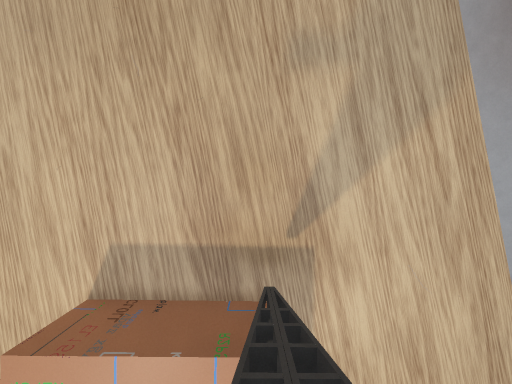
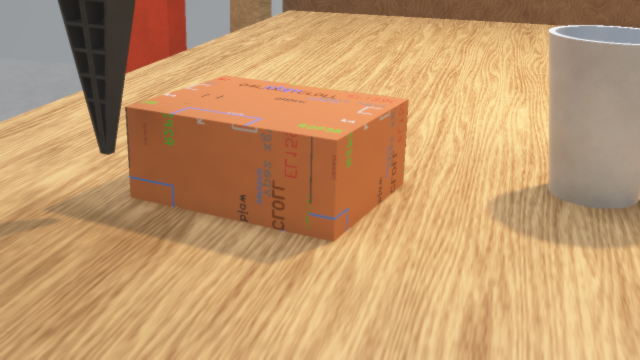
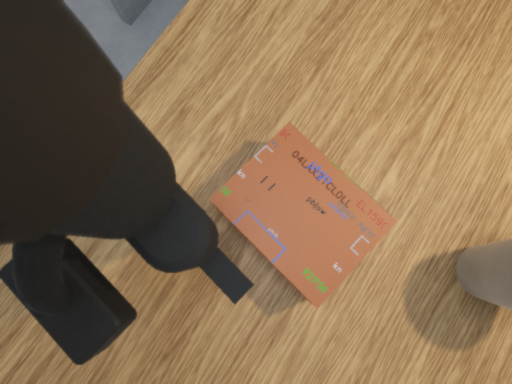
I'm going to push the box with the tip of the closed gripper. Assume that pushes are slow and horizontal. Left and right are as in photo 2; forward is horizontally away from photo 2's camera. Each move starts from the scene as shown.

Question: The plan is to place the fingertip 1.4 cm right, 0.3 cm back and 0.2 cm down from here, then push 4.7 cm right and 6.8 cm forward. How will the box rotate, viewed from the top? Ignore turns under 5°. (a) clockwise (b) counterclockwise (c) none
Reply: a

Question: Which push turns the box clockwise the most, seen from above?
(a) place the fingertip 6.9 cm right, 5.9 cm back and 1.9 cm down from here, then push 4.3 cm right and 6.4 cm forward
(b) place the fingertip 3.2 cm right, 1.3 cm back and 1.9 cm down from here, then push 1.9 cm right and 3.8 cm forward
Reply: (b)

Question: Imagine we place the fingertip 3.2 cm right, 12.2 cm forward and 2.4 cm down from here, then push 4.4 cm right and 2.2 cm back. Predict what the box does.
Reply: It slides, and turns clockwise by about 15° (seen from above).

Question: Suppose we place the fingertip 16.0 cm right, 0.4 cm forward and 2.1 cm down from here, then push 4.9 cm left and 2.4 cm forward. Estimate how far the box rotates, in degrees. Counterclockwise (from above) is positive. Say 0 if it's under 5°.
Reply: 0

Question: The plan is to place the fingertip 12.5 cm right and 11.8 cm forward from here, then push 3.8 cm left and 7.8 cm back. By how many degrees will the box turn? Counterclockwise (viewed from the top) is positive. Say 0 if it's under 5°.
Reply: 0

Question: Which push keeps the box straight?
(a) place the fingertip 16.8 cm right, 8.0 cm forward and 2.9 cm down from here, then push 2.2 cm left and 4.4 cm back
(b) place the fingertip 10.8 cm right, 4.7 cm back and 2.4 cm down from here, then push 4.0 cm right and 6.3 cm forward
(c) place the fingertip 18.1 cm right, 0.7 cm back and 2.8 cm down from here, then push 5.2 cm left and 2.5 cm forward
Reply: (c)

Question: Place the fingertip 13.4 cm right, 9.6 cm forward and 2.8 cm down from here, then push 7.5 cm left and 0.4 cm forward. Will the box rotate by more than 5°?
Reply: Yes

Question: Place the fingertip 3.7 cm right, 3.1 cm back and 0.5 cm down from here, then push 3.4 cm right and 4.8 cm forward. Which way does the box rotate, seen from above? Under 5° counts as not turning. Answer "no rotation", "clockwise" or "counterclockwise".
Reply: no rotation

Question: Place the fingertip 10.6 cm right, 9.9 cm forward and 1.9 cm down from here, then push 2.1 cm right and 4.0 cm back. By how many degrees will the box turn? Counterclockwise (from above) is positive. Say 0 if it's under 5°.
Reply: -18
